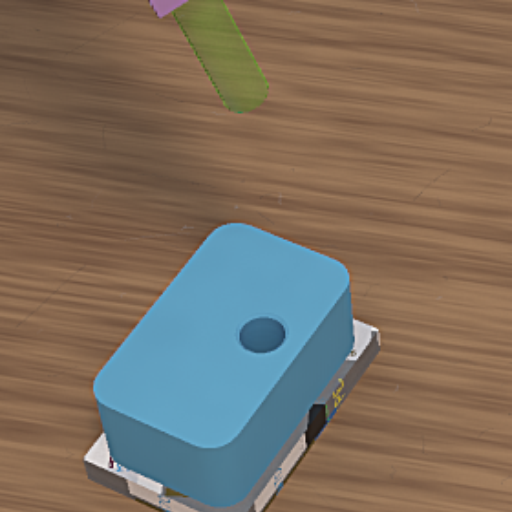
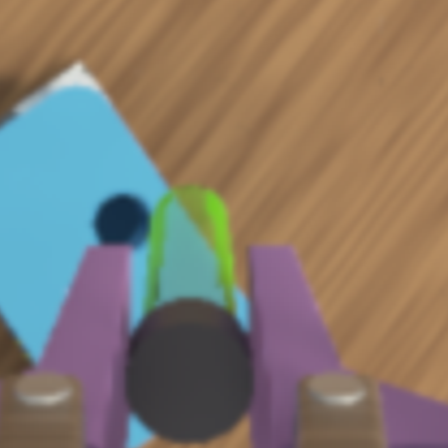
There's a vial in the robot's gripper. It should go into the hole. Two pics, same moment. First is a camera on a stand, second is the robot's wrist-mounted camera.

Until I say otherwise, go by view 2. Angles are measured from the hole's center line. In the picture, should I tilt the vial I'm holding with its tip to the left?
Yes
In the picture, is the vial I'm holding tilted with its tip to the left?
No
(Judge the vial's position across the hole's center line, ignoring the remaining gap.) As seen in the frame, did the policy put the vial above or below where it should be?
Above
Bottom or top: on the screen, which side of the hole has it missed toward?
top
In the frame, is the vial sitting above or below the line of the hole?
Above
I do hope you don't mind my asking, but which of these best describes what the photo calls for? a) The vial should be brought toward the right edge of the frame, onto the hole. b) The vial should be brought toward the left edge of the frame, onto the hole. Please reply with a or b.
b
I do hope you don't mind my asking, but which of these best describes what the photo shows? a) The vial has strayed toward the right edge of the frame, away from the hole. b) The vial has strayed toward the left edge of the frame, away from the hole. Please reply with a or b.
a
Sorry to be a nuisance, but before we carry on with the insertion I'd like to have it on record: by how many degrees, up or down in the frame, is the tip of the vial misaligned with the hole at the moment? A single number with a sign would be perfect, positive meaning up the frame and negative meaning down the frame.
+15.5°
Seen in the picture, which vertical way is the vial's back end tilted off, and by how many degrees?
Down, 15.5°
